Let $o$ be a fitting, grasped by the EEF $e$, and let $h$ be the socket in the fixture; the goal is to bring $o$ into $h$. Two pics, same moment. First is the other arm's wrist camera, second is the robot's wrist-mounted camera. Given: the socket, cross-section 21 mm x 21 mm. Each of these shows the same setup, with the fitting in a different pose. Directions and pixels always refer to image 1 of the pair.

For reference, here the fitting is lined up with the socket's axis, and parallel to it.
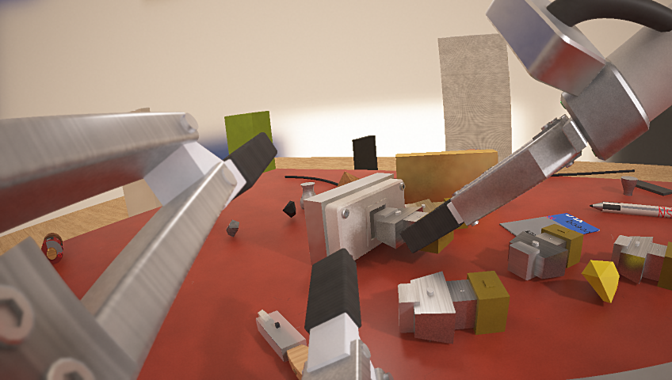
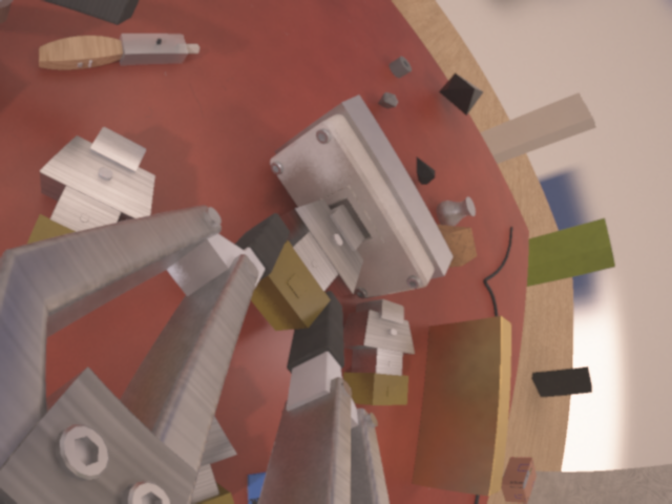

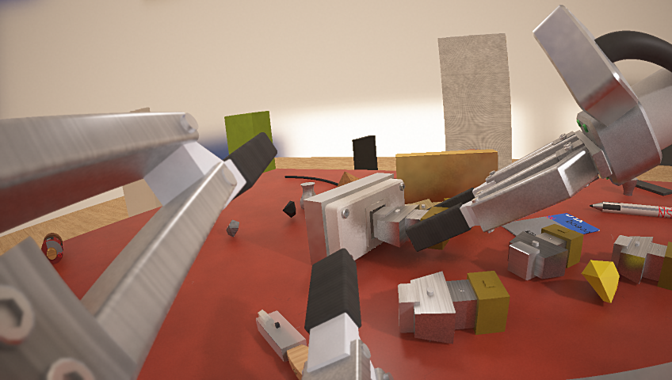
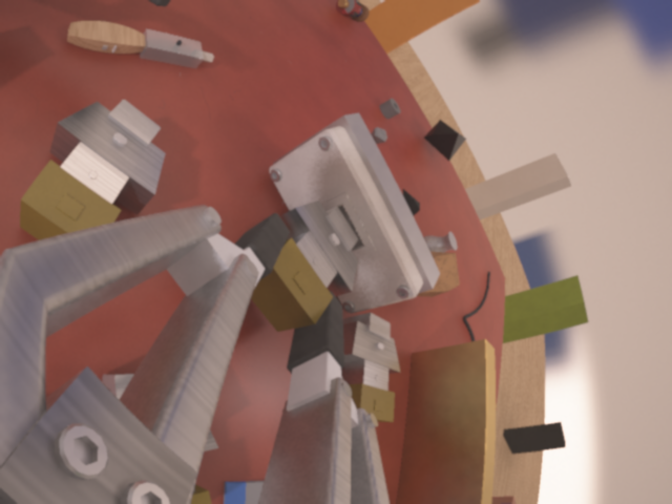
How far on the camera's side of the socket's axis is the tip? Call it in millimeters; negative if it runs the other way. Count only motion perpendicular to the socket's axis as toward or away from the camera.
3
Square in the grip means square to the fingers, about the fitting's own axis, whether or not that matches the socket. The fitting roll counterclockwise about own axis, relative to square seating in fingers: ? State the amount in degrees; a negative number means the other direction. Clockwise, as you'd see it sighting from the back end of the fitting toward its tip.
-0.5
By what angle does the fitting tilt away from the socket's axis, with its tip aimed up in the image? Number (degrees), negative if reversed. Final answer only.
-2.8
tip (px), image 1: (378, 221)
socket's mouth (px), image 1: (378, 221)
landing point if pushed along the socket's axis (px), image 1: (376, 221)
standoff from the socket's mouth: 1 mm

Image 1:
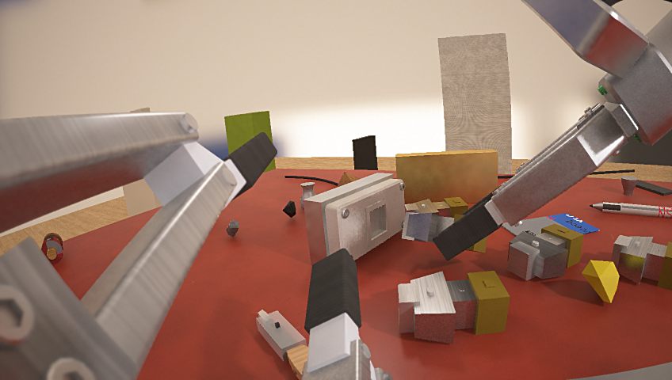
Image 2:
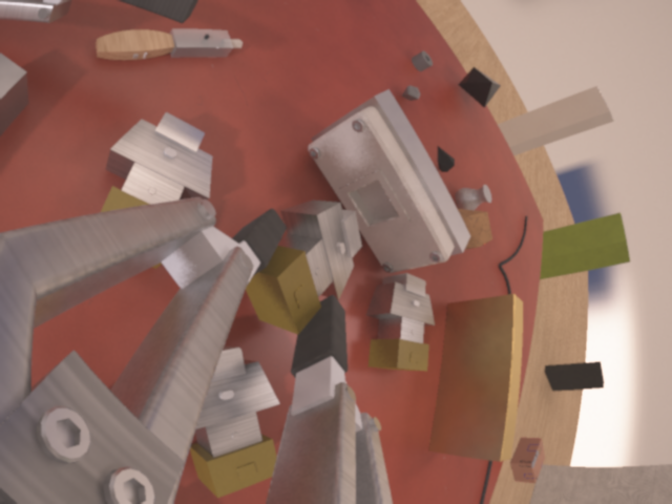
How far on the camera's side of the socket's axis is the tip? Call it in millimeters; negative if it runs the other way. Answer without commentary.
4
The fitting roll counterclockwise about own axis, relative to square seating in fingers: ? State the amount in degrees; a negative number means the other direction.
-25.7
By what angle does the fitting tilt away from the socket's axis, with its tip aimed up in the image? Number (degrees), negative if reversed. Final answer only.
-1.3
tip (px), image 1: (409, 226)
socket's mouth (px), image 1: (378, 221)
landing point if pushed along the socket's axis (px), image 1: (375, 221)
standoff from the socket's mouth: 28 mm
